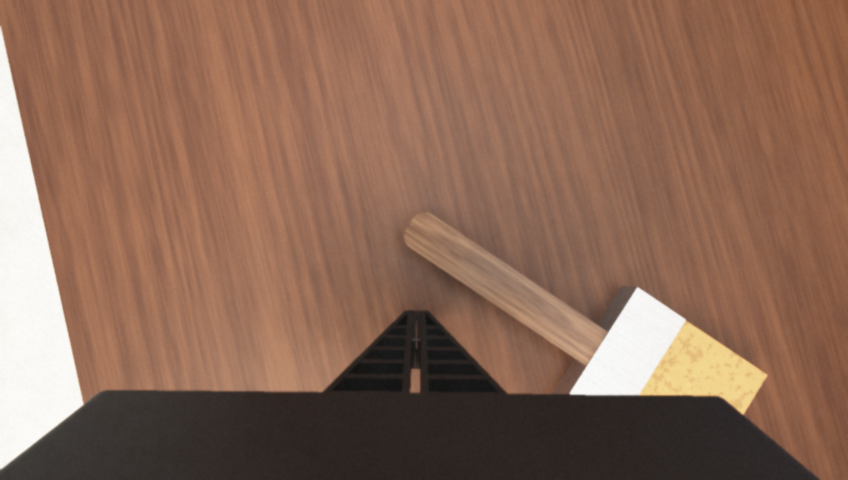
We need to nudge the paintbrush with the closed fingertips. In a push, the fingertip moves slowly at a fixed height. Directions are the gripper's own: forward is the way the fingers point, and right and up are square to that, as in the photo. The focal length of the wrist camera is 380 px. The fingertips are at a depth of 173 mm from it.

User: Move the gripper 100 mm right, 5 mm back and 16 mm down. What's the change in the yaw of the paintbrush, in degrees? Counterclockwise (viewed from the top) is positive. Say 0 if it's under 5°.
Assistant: 0

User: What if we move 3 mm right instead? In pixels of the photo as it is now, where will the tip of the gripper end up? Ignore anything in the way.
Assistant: [422, 323]
